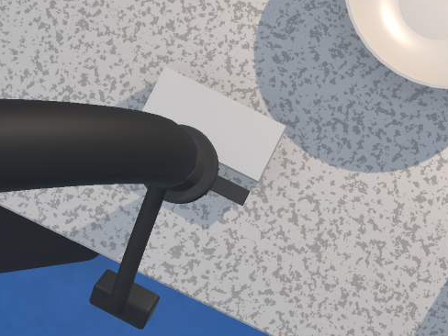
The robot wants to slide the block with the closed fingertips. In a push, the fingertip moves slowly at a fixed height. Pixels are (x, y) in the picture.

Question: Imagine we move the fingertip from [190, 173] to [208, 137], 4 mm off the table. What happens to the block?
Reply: It slides along with almost no turn.
